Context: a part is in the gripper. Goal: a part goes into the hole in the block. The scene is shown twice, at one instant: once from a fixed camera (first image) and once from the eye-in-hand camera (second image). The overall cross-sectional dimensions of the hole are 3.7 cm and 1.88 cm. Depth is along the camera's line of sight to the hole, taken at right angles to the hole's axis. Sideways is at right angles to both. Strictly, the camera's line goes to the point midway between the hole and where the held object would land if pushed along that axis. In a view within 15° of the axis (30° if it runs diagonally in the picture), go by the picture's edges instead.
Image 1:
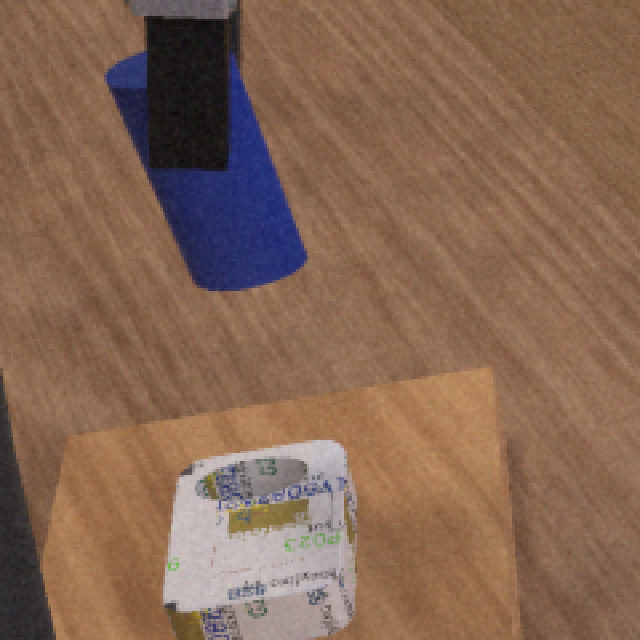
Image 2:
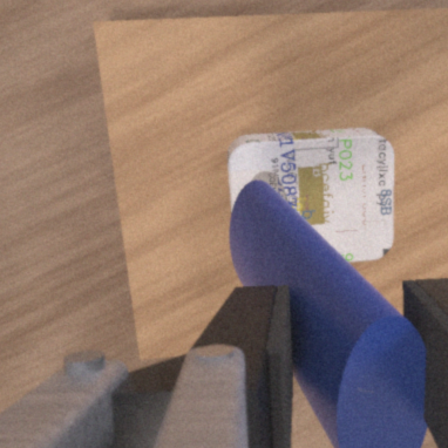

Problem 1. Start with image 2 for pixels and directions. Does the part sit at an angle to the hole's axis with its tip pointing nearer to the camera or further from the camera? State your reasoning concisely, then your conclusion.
Tip at [259, 239]
50 mm back along its center line: [317, 317]
If it were straight, that would be at [275, 314]
The difference has a component of 15.6 px further from the camera
At about 4.19 px/mm, that's 15.6 / 4.19 = 3.7 mm
Its tail end leans asin(3.7 / 50) = 4° that way, so its tip points nearer to the camera
Answer: nearer

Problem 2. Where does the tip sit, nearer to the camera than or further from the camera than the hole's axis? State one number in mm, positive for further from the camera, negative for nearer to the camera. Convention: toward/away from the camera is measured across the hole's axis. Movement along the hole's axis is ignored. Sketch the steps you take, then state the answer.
Image 2: tip at [259, 239], hole at [266, 214]
Image 1: tip at [250, 267], hole at [251, 478]
Let g be the gap along the axis, d the offset away from image 2's camera, and s the offset to the right in image 2
s ≈ -4.6 mm
In image 2 it looks 6.2 mm out along the axis: 0.3 g + 0.95 d + 0.03 s = 6.2
In image 1 it looks 61.4 mm out along the axis: 0.77 g + 0.04 d - 0.64 s = 61.4
Solving: g = 76.8 mm, d = -17.6 mm
Answer: -17.6

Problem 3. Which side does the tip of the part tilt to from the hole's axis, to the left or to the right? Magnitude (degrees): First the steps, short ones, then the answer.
Tip at [259, 239]
50 mm back along its center line: [317, 317]
If it were straight, that would be at [275, 314]
The difference has a component of 39.5 px to the right
At about 4.66 px/mm, that's 39.5 / 4.66 = 8.5 mm
Its tail end leans asin(8.5 / 50) = 10° that way, so its tip points to the left
Answer: left, 10°
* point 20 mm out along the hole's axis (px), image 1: [237, 432]
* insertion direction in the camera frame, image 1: [0.09, 0.84, 0.54]
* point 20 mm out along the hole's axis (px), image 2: [271, 229]
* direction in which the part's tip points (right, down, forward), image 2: [-0.31, -0.33, 0.89]
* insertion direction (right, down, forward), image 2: [-0.14, -0.31, 0.94]
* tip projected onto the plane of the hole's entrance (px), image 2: [245, 178]
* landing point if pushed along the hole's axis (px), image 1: [302, 454]

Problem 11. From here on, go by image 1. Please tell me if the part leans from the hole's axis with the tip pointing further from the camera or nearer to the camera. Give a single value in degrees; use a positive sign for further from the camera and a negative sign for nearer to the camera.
10

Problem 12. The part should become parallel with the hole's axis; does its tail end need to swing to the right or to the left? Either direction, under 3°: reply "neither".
right
